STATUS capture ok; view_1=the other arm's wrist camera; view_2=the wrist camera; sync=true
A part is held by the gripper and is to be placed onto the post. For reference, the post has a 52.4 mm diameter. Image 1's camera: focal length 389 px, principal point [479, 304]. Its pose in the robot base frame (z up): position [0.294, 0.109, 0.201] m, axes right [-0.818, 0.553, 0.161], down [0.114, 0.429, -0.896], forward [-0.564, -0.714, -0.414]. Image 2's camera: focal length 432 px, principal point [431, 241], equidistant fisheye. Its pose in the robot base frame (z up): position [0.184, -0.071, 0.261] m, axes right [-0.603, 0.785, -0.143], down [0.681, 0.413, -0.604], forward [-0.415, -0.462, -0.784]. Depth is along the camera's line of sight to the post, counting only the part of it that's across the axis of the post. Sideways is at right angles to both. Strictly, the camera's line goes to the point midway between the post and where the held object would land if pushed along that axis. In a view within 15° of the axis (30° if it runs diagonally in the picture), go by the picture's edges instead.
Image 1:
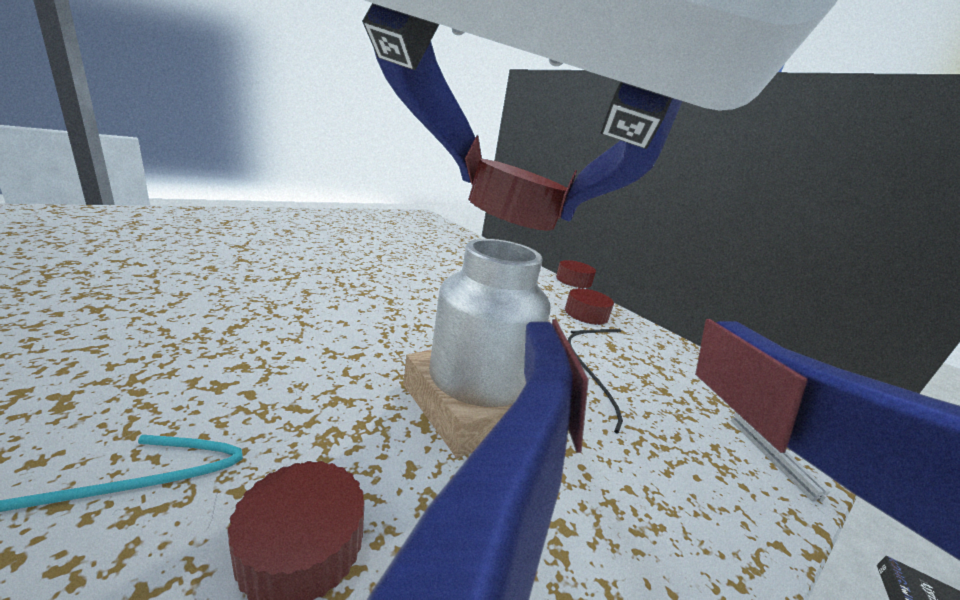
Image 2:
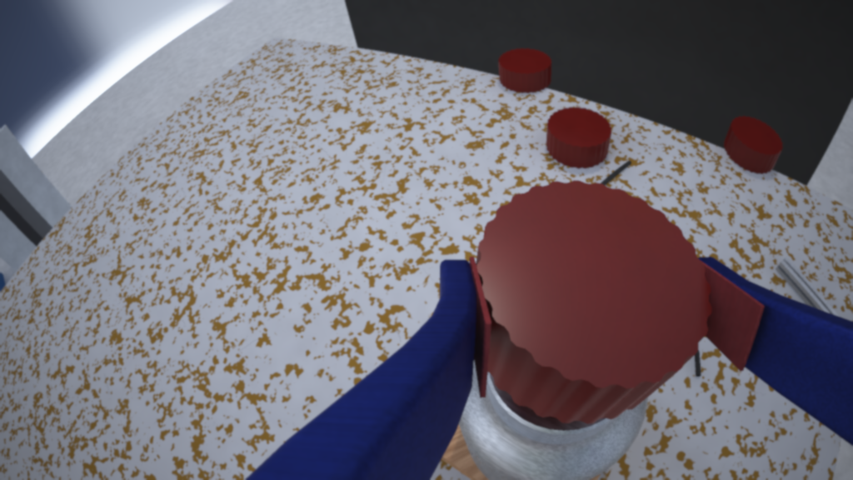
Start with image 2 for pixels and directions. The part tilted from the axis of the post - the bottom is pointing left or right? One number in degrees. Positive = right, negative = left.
-7
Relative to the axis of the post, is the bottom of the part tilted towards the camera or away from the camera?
towards
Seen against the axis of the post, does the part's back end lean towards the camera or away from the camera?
away
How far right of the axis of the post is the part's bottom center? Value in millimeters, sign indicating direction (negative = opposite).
-0.3
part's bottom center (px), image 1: [511, 212]
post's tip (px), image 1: [504, 250]
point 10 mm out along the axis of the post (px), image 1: [507, 235]
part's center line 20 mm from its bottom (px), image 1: [522, 182]
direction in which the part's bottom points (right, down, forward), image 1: [-0.30, 0.86, 0.41]
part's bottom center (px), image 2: [574, 321]
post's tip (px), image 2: [564, 355]
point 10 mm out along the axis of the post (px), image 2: [568, 343]
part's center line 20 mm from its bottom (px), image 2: [596, 280]
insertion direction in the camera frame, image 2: [0.14, 0.60, 0.78]
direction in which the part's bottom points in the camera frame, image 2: [0.00, 0.63, 0.77]
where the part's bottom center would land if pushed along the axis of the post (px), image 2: [563, 355]
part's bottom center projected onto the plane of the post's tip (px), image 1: [504, 250]
